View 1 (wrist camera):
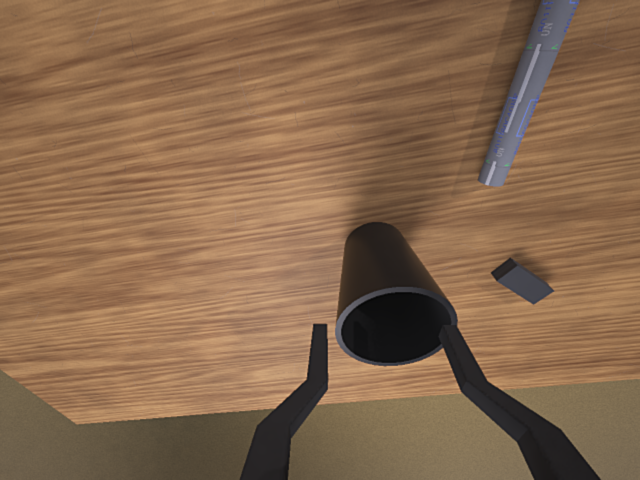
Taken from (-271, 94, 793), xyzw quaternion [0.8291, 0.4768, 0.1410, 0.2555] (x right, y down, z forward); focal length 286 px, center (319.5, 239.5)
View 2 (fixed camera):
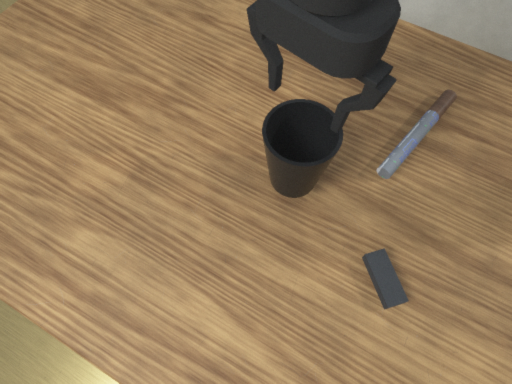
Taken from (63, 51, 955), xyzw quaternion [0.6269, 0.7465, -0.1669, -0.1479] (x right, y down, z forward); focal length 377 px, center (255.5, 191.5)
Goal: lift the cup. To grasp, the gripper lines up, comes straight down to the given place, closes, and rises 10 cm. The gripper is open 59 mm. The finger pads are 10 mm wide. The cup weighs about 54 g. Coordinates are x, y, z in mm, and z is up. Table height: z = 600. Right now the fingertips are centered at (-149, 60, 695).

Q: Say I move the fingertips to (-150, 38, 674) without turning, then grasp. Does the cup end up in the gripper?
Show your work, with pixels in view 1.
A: Open fingertips: (293, 311) and (390, 313)
Their height above the table: 74 mm
Way in: clear.
The fingers overlap it by 10 mm from their tips.
Width at the pads: 5 mm
Once gripped, the pads press on it about 5° from head-on.
Weight: about 54 g
Center of mass: (382, 280), 32 mm horizontally from the middle of where it's gripped
The pads can hold that.
Answer: Yes.
